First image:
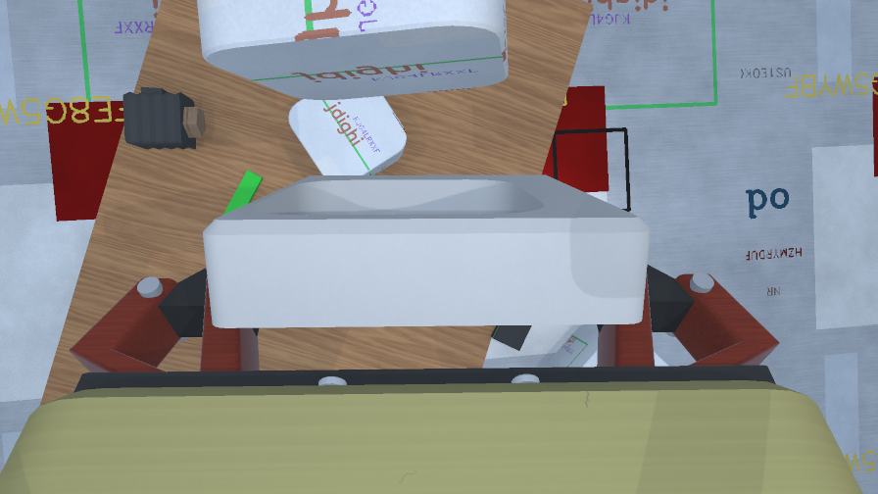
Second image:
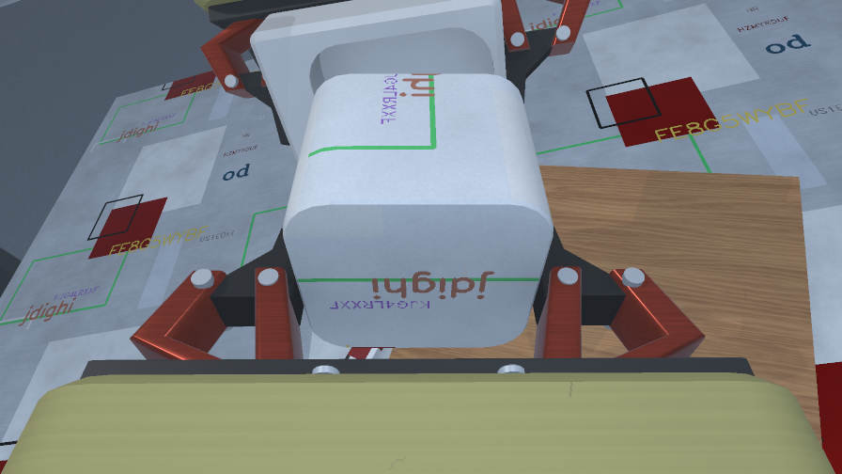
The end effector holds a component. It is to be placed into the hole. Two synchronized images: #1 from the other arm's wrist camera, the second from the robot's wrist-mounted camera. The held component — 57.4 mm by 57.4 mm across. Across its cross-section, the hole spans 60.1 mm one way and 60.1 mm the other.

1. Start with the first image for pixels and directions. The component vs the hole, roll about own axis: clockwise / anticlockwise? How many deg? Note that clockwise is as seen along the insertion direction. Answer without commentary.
Clockwise, 10°
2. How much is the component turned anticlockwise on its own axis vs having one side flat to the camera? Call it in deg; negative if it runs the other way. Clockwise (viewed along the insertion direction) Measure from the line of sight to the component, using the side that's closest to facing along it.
-15
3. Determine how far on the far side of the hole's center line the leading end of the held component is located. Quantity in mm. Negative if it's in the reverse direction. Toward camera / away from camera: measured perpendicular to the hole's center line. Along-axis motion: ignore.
-2.1
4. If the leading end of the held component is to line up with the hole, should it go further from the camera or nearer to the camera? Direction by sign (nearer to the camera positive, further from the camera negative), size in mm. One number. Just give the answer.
-2.1
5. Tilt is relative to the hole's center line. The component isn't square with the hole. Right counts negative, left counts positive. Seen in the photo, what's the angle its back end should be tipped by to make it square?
-2°
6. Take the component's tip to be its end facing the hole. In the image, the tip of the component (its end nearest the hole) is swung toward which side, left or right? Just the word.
right
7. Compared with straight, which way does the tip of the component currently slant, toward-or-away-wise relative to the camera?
Toward the camera
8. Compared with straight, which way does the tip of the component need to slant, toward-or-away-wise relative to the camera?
Away from the camera
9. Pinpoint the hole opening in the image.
(402,193)
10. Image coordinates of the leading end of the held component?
(376,72)
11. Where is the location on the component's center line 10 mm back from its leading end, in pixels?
(373,25)
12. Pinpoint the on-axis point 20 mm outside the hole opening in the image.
(401,106)
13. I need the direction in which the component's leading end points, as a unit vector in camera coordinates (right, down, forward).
[0.05, 0.99, 0.10]
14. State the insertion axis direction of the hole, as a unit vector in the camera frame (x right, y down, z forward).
[0.00, 0.97, 0.23]
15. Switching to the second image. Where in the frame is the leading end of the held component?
(418,159)
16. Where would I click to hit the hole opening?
(409,123)
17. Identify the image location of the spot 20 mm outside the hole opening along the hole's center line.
(404,154)
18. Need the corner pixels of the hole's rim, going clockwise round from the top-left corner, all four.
(299,50), (489,21), (503,185), (348,200)
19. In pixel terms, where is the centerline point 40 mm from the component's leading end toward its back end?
(418,263)
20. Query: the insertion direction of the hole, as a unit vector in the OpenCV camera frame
[0.07, -0.66, 0.75]
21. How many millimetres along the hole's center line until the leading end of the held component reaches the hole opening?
27.3 mm
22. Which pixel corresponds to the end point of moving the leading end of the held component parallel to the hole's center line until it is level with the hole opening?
(423,115)
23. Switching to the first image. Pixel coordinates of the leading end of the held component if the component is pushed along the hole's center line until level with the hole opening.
(379,194)
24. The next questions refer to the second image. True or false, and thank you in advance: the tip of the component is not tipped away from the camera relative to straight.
True
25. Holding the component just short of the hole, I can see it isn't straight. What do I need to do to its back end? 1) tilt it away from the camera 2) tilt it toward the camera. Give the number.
2
